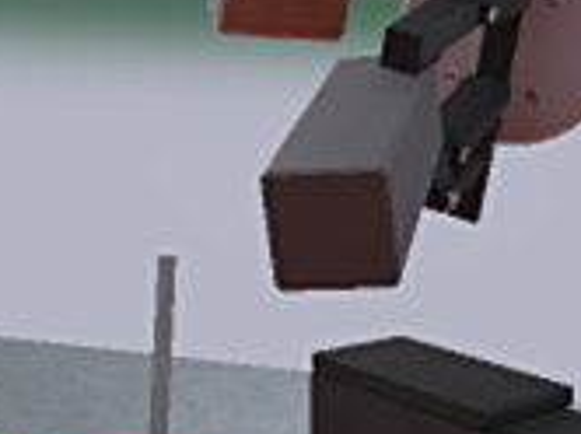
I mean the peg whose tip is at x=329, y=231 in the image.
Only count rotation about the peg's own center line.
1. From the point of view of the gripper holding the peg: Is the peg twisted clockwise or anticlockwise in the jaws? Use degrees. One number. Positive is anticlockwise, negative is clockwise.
-16
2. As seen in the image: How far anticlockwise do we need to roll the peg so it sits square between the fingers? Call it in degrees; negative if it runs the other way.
-16
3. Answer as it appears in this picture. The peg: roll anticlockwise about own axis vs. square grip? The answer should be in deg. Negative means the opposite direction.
+16
